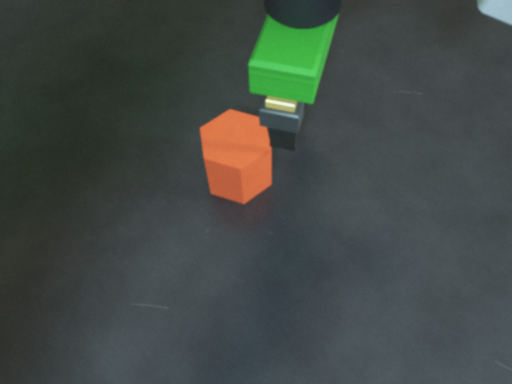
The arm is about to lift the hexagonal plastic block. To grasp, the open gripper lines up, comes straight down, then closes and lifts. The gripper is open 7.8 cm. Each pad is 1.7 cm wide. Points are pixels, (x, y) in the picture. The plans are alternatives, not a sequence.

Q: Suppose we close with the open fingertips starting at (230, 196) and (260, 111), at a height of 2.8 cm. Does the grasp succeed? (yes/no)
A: yes

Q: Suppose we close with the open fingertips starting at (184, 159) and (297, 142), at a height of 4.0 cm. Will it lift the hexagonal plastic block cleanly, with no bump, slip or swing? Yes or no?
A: Yes

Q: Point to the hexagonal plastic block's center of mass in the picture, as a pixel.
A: (237, 157)

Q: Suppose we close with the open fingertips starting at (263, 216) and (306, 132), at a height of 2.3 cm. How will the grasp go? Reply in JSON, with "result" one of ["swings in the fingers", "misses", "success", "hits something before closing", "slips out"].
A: {"result": "misses"}

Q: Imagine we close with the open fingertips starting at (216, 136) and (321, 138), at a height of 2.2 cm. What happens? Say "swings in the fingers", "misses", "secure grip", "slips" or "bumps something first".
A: bumps something first

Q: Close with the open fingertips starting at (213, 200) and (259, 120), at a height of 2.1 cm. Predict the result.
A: It's held firmly, and lifts cleanly.

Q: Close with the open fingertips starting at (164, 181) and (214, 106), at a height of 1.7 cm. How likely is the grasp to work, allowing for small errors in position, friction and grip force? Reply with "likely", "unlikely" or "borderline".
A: unlikely

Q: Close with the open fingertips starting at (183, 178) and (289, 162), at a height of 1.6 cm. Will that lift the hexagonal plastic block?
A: Yes.

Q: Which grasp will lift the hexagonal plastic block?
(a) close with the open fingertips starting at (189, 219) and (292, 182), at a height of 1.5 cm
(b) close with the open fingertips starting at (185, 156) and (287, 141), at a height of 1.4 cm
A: (b)

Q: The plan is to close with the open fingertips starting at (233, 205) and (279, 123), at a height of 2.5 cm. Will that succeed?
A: Yes.
